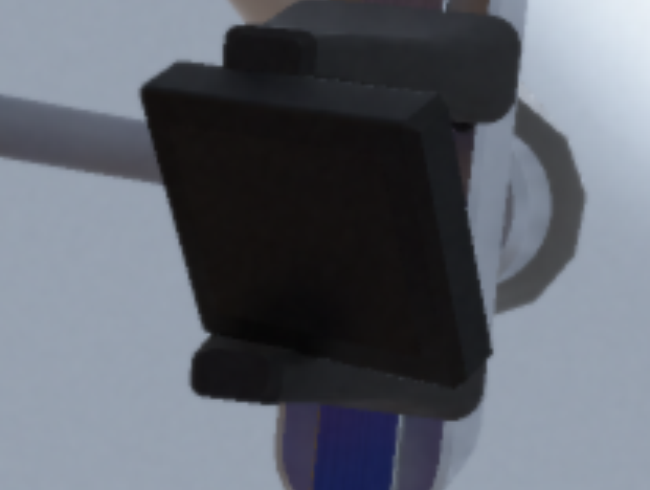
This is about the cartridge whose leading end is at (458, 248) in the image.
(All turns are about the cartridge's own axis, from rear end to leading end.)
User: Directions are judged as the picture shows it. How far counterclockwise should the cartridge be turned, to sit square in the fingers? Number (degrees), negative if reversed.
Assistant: -31

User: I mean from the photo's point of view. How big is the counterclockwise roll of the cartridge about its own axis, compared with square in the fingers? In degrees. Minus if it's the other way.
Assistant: 31
